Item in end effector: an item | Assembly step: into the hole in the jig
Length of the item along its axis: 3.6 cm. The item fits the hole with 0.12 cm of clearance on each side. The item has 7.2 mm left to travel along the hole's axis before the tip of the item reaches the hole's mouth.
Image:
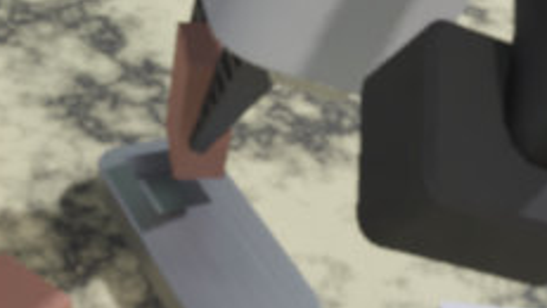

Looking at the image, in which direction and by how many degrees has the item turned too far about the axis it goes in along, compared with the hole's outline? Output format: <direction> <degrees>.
clockwise 18

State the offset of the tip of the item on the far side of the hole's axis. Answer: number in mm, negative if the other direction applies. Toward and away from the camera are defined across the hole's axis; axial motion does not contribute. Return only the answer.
3.8

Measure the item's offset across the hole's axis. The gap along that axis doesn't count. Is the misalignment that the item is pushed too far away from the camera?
Yes

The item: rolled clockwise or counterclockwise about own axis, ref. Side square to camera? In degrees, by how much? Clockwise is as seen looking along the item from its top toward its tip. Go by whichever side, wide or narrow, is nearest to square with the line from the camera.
12° counterclockwise
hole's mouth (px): x=167, y=179
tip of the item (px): x=193, y=154
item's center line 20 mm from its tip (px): x=201, y=94
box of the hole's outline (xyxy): [123, 147, 213, 213]
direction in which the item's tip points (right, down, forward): [-0.01, 0.76, 0.65]
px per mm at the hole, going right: 3.5
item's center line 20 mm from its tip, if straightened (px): x=201, y=94
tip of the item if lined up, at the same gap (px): x=170, y=158
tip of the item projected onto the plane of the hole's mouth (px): x=190, y=174
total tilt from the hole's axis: 0°
